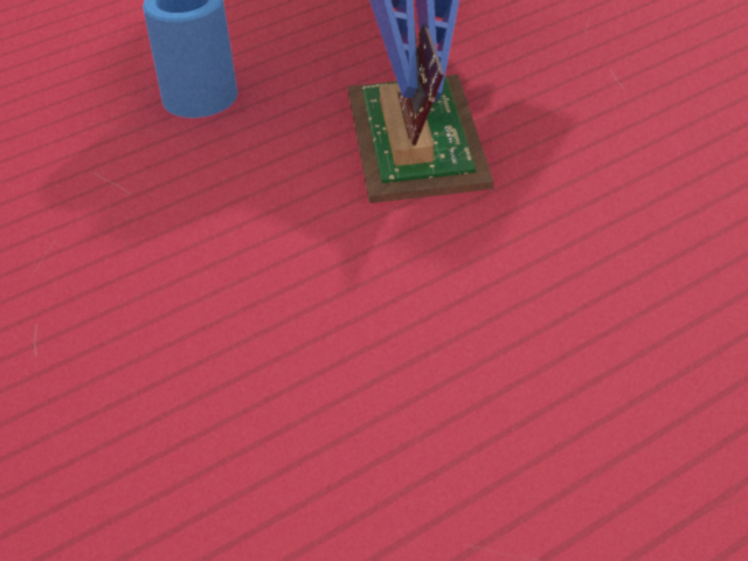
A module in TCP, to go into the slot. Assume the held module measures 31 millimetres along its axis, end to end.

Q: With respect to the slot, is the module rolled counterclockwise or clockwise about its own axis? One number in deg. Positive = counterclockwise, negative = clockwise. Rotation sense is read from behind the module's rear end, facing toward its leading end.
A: 1

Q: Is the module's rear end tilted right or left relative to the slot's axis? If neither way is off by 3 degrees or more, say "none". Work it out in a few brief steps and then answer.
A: Leading end at [407, 121]
30 mm back along its center line: [433, 54]
If it were straight, that would be at [404, 52]
The difference has a component of 28.8 px right
At about 2.75 px/mm, that's 28.8 / 2.75 = 10.5 mm
Its rear end leans asin(10.5 / 30) = 20° that way, so its leading end points left
Final answer: Right

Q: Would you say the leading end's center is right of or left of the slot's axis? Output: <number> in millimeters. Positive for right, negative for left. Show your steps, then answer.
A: Leading end at [407, 121], slot at [405, 114]
Gap along the axis ≈ 2.0 mm
Pushed straight in, it lands at [407, 125]
Its miss has a component of 1.1 px right
Scale that way ≈ 2.61 px/mm
Offset = 1.1 / 2.61 = 0.4 mm
Final answer: 0.4

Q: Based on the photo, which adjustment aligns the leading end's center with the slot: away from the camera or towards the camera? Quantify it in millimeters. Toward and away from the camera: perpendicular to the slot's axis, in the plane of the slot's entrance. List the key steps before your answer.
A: Leading end at [407, 121], slot at [405, 114]
Gap along the axis ≈ 2.0 mm
Pushed straight in, it lands at [407, 125]
Its miss has a component of 11.1 px towards the camera
Scale that way ≈ 1.47 px/mm
Offset = 11.1 / 1.47 = 7.6 mm
Final answer: Away, 7.6 mm
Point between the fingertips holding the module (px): [421, 94]
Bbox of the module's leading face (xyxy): [398, 97, 415, 146]
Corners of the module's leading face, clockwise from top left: [398, 97], [402, 98], [415, 146], [411, 145]
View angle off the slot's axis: 56 degrees
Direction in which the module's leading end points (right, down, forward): [-0.30, 0.74, 0.60]
